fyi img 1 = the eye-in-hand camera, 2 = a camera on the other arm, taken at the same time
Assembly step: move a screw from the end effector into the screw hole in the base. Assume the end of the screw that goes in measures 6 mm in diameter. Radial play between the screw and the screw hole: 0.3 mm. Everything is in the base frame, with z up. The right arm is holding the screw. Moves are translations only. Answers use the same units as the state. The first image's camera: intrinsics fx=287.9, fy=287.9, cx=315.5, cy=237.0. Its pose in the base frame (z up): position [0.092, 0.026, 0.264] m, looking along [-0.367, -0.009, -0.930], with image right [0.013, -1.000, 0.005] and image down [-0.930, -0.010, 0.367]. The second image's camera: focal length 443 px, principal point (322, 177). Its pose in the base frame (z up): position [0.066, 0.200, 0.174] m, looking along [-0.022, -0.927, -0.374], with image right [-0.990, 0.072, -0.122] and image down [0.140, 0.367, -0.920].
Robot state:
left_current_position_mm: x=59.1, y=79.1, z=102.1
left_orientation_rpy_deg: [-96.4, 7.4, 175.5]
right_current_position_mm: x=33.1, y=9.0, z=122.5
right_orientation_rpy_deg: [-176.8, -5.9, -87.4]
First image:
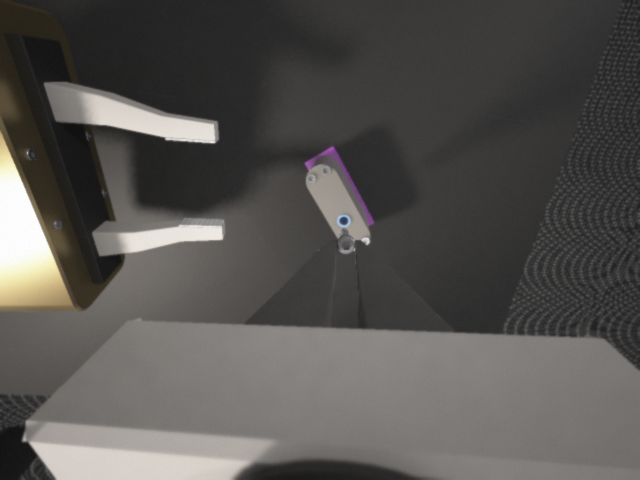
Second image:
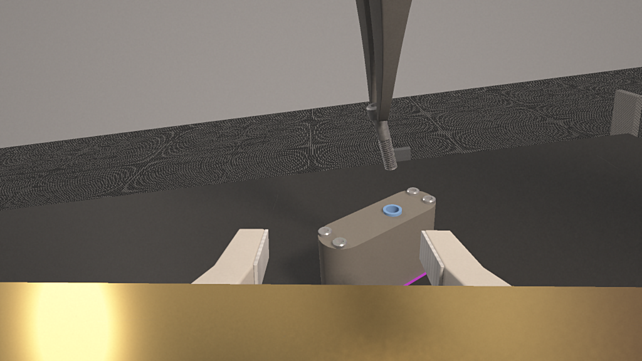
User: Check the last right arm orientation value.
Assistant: [-176.8, -5.9, -87.4]

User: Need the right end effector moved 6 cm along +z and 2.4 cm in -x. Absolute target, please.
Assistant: x=9.1, y=9.0, z=182.5
